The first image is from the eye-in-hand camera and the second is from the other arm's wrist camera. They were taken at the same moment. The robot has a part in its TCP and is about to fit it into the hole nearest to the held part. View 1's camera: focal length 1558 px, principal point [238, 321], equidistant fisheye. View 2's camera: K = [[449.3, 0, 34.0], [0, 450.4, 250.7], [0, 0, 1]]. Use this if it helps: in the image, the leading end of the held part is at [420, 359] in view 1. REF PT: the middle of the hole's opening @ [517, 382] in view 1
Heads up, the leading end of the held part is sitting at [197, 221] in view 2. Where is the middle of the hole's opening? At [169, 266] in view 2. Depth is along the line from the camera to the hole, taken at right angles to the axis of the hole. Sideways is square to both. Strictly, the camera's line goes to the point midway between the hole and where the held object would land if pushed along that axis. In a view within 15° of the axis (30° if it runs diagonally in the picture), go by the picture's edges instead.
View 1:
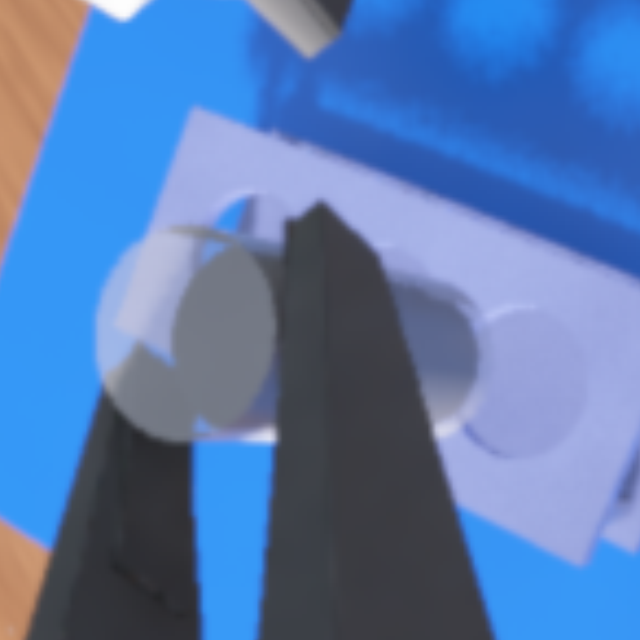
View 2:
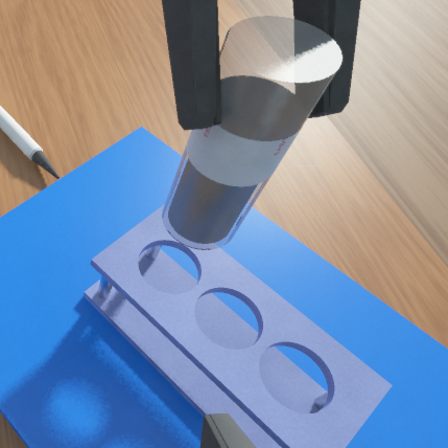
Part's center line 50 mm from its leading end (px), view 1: [215, 335]
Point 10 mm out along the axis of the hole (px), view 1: [490, 381]
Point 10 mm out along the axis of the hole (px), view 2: [177, 250]
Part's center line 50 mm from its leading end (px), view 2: [268, 74]
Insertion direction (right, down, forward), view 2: [-0.01, 0.54, 0.84]
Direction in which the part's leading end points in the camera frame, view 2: [0.02, 0.54, 0.84]
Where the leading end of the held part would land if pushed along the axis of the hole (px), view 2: [170, 272]
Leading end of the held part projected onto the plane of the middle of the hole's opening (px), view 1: [509, 366]
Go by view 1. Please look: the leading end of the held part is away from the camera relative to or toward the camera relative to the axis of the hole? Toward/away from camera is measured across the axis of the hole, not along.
Away
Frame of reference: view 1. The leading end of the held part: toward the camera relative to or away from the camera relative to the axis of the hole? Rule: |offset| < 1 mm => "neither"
Away
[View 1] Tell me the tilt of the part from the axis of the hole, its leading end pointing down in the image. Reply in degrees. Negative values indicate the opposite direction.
1
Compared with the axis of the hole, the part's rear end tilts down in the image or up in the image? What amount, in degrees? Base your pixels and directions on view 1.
Up, 1°
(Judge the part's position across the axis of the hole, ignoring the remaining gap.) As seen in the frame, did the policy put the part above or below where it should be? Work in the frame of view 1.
Above
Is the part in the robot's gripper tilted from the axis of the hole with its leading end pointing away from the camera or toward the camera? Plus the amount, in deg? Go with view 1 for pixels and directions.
Away, 1°
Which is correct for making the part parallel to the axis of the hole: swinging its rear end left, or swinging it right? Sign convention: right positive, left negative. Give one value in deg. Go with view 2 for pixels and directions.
1
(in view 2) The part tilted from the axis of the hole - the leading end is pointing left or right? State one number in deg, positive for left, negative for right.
-1
